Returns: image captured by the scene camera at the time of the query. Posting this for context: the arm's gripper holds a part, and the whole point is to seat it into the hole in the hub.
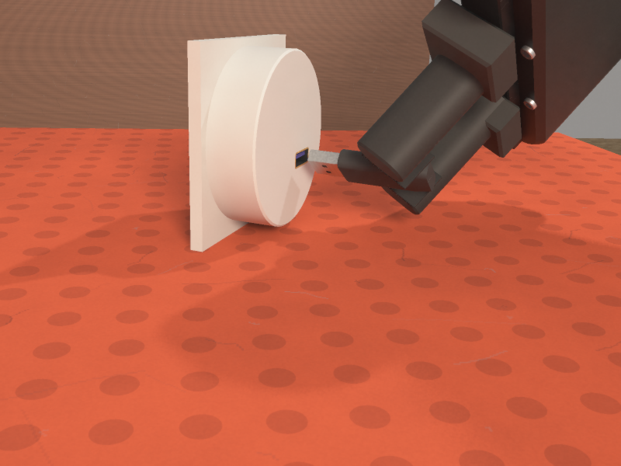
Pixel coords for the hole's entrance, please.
(301, 157)

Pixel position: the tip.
(313, 161)

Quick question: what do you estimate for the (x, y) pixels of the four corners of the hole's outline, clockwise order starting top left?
(295, 154), (308, 148), (307, 160), (295, 167)

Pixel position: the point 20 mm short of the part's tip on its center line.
(365, 168)

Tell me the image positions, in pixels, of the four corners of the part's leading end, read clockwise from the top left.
(310, 148), (320, 162), (316, 173), (306, 160)

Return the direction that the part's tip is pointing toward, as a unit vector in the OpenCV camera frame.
[-0.91, -0.16, 0.37]

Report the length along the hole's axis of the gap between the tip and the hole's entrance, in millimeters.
5

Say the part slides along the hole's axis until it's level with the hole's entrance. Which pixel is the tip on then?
(301, 160)

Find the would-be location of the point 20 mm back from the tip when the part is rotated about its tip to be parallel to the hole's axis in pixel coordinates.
(366, 167)

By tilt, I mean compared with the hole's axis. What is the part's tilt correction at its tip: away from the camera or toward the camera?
The tip needs 3° toward the camera.

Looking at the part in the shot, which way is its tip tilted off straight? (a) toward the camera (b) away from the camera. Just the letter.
b

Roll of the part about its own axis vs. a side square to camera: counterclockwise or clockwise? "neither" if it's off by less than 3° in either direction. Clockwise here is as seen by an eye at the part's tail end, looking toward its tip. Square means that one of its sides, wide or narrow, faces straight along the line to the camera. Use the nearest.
Clockwise

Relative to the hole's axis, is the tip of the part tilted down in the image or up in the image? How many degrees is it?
1° up

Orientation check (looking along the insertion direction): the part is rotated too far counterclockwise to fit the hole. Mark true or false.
False

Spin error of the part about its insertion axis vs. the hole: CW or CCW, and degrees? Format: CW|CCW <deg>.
CW 35
